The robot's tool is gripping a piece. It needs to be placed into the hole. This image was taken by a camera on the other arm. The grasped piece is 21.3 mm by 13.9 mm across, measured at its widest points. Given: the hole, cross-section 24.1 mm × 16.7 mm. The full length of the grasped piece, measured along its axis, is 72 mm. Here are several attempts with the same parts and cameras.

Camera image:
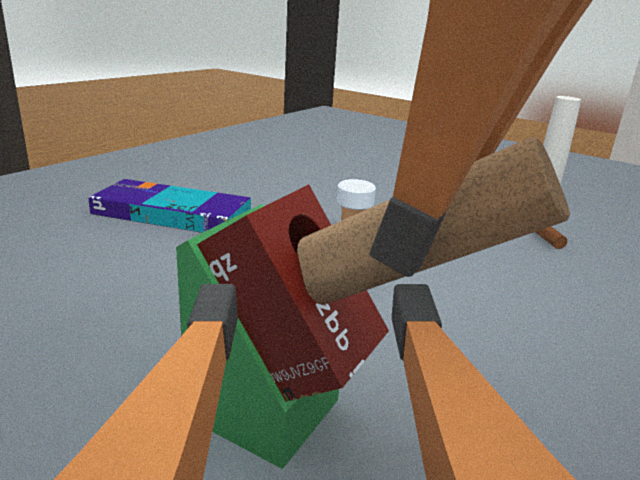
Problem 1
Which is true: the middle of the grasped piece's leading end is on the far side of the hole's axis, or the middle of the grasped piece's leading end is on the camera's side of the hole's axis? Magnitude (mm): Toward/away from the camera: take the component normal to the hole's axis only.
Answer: camera's side, 5.8 mm

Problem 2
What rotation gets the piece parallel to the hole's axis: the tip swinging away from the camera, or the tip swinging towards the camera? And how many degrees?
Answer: away, 5°

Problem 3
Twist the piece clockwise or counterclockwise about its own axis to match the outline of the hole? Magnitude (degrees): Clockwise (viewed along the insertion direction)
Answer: counterclockwise, 24°

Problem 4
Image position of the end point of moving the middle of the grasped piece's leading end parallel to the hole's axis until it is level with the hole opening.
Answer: (311, 272)

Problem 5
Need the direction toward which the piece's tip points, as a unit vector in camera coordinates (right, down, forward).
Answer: [-0.77, 0.34, 0.53]

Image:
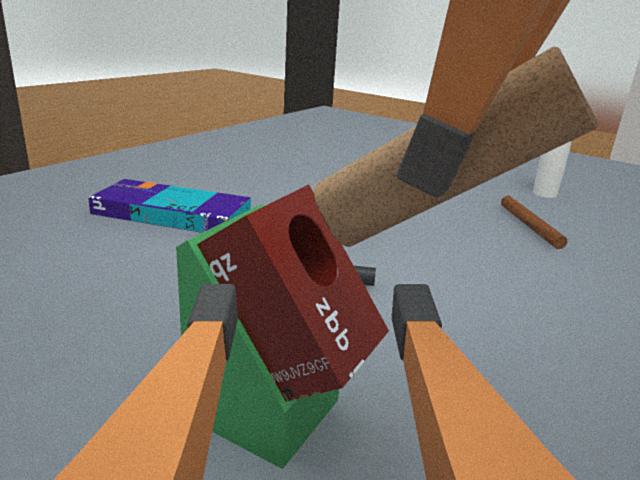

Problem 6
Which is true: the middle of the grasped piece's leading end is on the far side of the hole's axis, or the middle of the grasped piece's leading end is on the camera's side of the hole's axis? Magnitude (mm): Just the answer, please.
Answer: camera's side, 1.1 mm

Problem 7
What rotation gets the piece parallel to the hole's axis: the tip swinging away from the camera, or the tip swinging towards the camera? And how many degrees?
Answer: away, 6°

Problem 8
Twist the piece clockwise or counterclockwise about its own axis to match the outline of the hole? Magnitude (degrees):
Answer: 0°

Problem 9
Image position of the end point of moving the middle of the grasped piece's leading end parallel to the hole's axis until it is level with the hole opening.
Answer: (302, 230)

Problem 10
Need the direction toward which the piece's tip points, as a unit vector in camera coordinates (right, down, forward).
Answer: [-0.77, 0.40, 0.51]

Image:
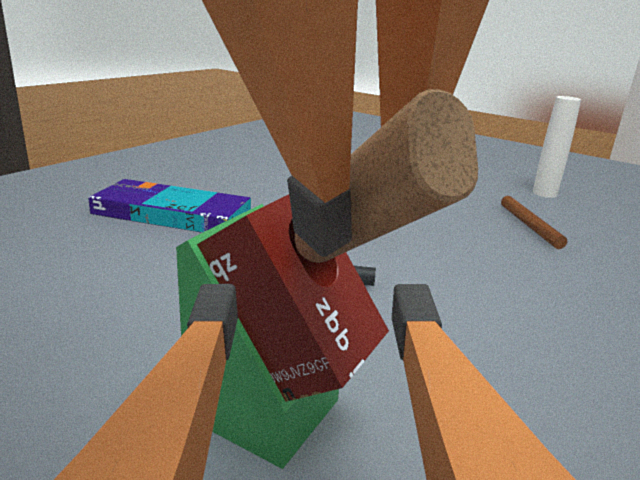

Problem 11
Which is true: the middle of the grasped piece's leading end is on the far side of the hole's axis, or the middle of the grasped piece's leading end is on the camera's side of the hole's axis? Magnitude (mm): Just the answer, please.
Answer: camera's side, 2.2 mm

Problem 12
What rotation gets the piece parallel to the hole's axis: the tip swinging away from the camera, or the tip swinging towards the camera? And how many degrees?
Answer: towards, 31°

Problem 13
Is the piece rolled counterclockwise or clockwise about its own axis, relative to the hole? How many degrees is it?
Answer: clockwise, 32°

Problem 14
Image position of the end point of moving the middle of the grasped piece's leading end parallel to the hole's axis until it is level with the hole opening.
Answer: (302, 234)

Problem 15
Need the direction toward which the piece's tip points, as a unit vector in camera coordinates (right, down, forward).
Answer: [-0.32, 0.20, 0.93]

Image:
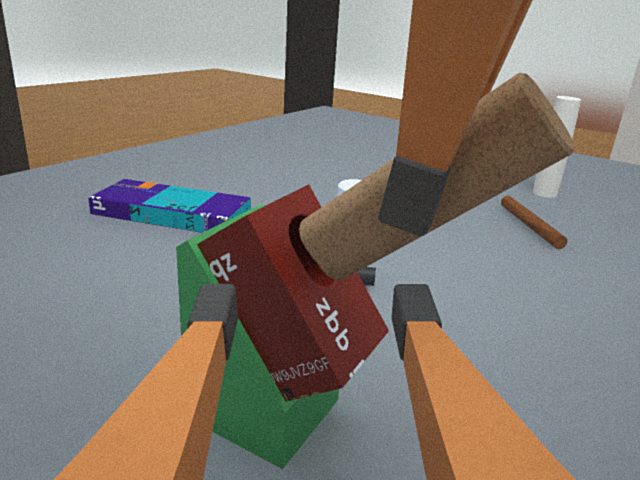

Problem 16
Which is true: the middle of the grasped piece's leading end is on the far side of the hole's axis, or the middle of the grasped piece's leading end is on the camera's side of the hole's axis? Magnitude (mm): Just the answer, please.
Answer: camera's side, 5.2 mm

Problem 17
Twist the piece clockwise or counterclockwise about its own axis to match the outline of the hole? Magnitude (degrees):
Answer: clockwise, 7°

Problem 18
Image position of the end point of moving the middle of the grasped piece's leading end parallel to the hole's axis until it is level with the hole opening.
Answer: (306, 257)

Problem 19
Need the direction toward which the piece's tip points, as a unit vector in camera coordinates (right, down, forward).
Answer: [-0.68, 0.44, 0.58]

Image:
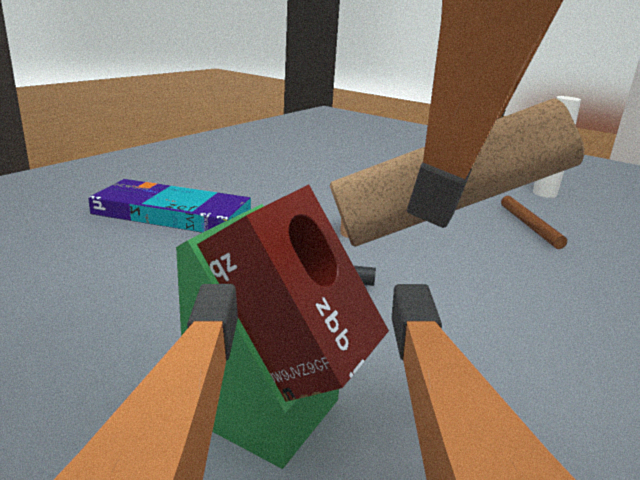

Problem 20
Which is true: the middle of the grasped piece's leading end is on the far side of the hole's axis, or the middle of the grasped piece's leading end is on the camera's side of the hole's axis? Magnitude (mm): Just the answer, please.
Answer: far side, 3.9 mm

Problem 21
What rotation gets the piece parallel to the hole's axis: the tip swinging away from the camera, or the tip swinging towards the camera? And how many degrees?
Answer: away, 33°

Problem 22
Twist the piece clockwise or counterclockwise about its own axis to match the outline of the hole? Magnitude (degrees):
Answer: counterclockwise, 16°

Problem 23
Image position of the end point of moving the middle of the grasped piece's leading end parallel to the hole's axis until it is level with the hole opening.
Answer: (312, 229)

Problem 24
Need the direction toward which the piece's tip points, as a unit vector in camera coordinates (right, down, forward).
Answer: [-0.94, 0.35, 0.07]

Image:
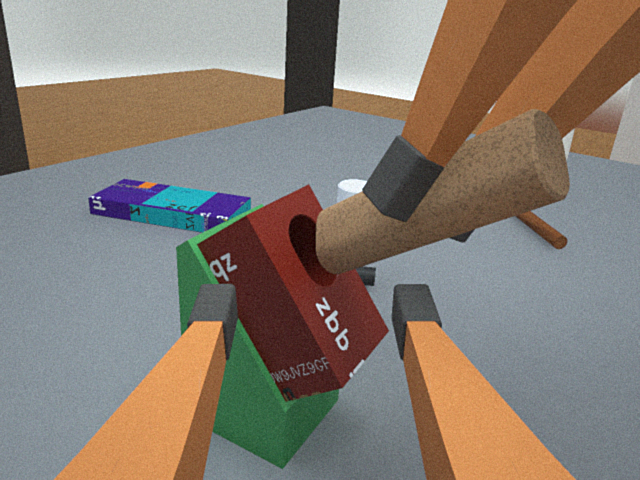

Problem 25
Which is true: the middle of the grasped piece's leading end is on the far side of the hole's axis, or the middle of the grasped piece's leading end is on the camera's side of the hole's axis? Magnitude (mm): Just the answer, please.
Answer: far side, 2.5 mm

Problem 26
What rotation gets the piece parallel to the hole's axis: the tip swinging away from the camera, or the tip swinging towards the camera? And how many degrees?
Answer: towards, 10°

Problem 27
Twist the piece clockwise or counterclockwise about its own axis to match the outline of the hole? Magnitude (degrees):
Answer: counterclockwise, 39°

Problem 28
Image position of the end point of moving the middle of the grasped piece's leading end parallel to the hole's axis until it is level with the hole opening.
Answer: (318, 247)

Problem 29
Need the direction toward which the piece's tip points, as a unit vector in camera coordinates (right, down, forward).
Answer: [-0.63, 0.27, 0.73]

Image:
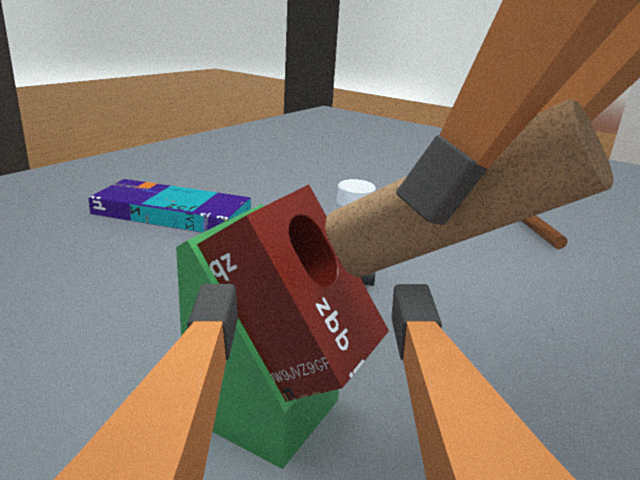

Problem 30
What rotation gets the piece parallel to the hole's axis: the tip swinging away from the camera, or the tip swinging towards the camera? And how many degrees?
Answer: towards, 2°

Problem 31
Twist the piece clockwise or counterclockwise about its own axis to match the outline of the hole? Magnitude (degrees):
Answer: 0°

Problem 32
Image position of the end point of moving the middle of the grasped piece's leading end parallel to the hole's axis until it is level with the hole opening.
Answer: (317, 257)

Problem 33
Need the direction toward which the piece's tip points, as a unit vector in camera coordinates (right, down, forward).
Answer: [-0.71, 0.32, 0.63]

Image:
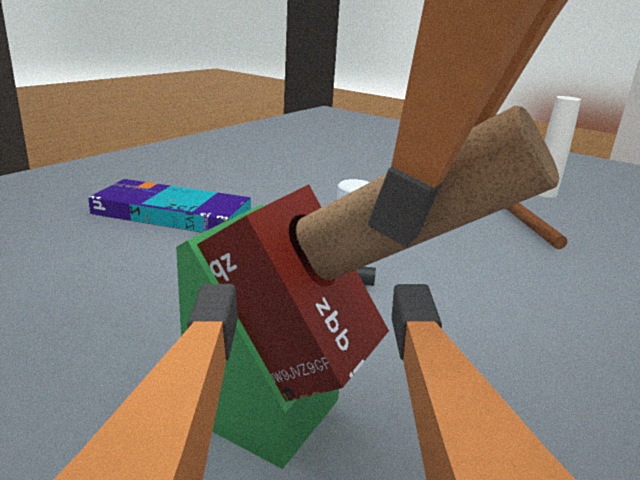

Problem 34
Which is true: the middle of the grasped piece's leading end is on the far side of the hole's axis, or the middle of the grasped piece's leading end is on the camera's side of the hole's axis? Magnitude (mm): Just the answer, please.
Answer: 0.0 mm

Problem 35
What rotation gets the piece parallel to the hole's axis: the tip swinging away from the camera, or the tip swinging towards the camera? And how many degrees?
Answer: 0°

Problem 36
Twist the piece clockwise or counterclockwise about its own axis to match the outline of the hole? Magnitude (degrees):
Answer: 0°

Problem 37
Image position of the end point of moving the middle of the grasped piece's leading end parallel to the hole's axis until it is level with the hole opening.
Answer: (314, 250)

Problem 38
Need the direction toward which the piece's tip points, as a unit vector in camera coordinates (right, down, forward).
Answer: [-0.72, 0.36, 0.60]
